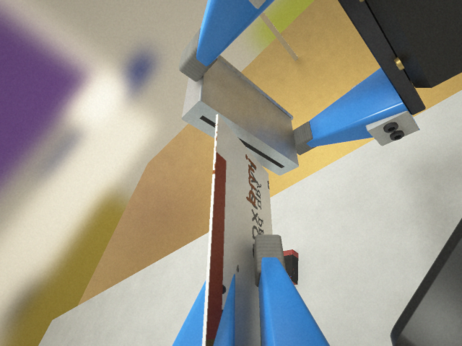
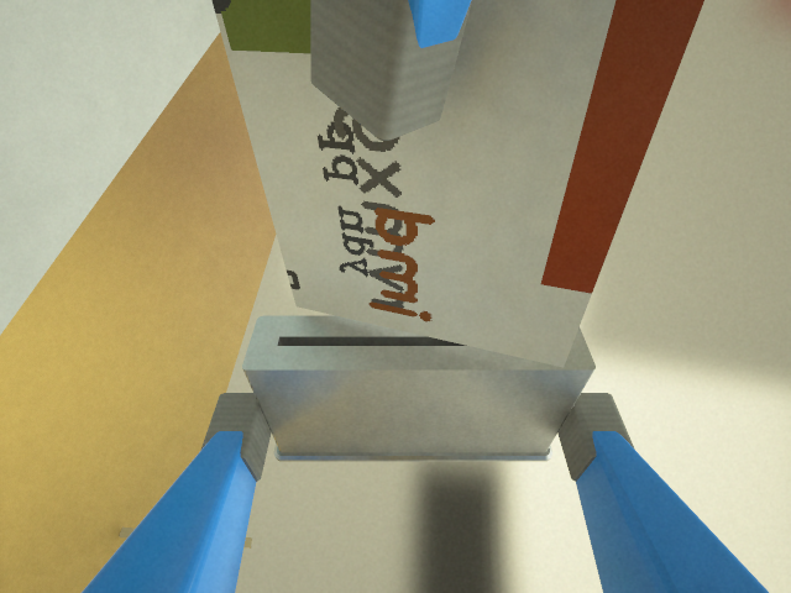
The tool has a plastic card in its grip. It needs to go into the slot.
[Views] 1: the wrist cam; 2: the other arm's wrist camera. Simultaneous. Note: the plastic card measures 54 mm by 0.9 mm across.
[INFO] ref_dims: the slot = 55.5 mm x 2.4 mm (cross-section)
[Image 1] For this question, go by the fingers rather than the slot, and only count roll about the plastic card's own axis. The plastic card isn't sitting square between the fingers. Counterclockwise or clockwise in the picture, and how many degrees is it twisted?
Counterclockwise, 28°

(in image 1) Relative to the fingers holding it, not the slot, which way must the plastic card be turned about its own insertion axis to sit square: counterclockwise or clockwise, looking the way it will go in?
Clockwise

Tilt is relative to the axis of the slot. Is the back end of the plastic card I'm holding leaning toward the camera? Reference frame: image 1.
No.

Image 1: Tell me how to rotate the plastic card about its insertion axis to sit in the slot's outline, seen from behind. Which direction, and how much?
Counterclockwise, 19 degrees

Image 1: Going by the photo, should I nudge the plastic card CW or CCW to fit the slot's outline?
Nudge it 19° CCW.

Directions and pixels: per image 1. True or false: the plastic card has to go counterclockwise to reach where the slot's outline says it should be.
True.
